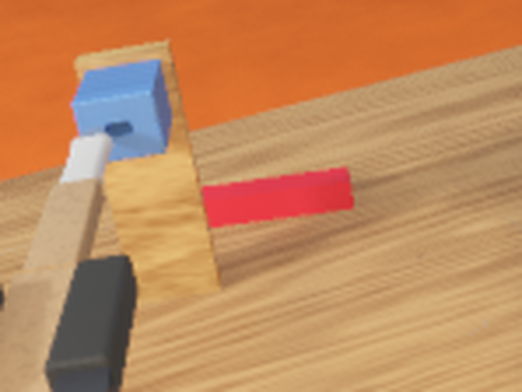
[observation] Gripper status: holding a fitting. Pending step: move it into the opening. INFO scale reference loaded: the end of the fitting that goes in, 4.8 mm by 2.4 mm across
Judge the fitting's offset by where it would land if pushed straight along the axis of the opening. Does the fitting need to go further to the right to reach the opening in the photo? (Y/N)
Y
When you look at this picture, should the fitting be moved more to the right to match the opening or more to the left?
right
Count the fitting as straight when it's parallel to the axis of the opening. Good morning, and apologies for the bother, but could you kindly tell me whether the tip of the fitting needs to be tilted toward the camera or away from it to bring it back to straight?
Away
